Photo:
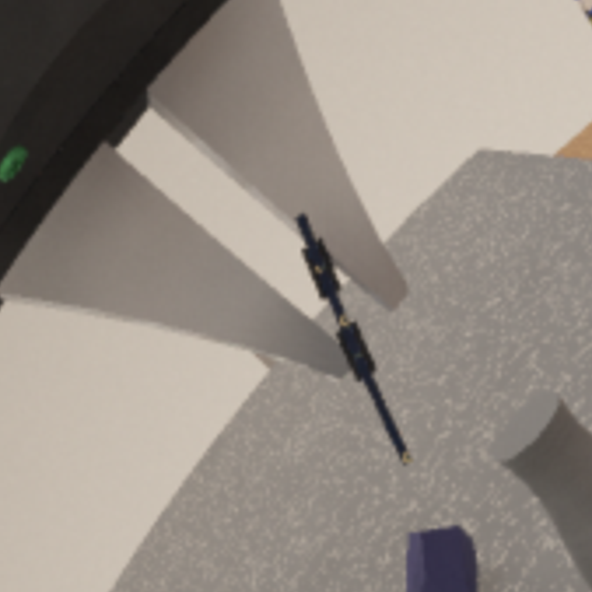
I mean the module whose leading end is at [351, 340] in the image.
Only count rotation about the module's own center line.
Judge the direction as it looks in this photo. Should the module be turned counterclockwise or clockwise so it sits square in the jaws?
counterclockwise
